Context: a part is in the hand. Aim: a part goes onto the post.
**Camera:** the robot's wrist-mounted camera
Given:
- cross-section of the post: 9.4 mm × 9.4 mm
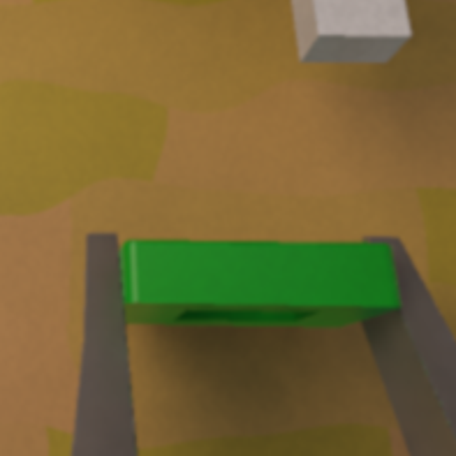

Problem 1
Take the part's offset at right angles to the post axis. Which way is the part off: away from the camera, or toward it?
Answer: away
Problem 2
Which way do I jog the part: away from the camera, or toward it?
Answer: toward
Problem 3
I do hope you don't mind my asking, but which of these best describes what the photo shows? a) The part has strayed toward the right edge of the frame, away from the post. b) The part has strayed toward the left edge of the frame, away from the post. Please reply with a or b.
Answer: b
